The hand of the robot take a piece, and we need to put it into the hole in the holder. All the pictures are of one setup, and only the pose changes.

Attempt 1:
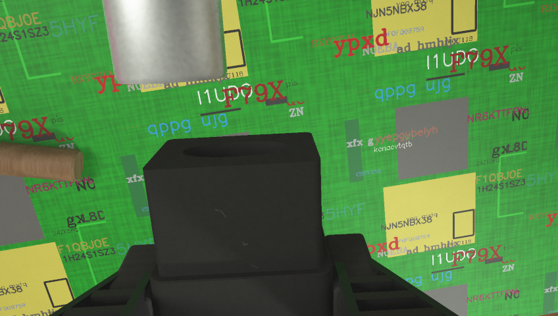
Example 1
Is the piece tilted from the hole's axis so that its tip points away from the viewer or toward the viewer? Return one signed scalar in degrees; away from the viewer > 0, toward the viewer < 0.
0
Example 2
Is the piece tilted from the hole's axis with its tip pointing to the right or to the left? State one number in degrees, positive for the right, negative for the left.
0
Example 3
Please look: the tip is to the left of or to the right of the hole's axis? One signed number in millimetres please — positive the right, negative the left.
-9.1
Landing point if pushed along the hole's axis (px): (181, 152)
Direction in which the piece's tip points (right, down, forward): [0.05, 0.95, 0.30]
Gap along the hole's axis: 12.1 mm

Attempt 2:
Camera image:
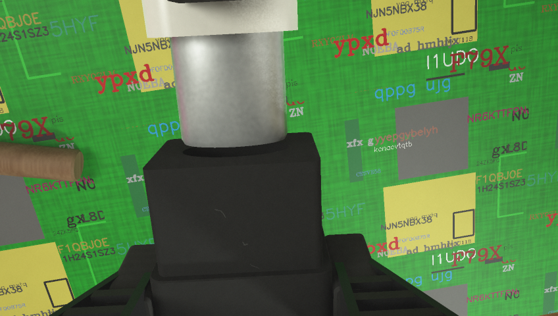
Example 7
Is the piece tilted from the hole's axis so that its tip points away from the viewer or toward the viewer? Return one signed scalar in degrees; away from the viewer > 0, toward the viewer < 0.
0
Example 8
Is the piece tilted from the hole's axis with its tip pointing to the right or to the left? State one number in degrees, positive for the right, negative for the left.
0
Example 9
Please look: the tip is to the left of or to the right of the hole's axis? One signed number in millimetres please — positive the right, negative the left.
0.0
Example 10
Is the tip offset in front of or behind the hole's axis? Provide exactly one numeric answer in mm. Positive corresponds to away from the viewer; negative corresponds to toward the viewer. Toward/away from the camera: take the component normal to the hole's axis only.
0.0
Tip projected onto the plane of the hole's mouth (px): (235, 148)
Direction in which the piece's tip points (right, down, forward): [0.05, 0.95, 0.30]
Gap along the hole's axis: 1.5 mm

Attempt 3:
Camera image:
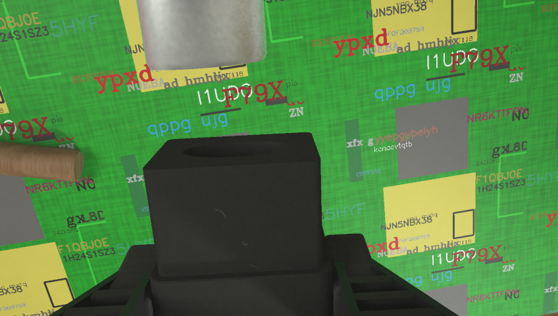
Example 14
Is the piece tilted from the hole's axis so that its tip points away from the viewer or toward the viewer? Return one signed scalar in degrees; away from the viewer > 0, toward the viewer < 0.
+3
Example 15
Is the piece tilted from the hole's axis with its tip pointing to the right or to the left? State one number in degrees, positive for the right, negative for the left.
0
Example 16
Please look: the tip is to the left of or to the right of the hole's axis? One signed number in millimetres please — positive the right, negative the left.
-3.0
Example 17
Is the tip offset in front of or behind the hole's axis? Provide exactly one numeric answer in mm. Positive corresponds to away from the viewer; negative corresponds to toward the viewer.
-4.3
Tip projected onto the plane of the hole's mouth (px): (218, 157)
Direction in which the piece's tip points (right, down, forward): [0.05, 0.93, 0.35]
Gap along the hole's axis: 14.7 mm

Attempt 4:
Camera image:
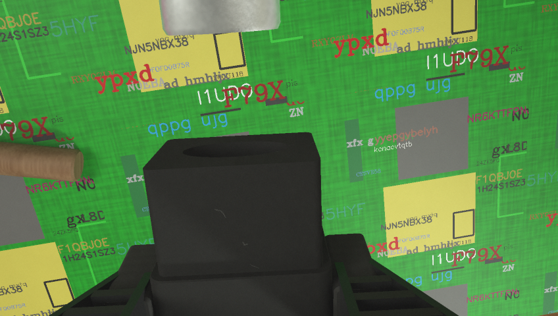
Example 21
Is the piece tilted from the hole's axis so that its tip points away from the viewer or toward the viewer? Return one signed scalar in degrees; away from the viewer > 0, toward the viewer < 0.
+2
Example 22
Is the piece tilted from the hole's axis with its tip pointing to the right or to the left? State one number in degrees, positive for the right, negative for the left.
0
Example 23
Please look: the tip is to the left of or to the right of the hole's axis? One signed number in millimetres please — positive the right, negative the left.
-0.4
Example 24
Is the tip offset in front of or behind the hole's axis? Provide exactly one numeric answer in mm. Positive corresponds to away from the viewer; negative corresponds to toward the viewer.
-1.9
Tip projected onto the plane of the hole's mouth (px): (233, 152)
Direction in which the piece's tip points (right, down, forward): [0.05, 0.94, 0.34]
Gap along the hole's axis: 19.1 mm
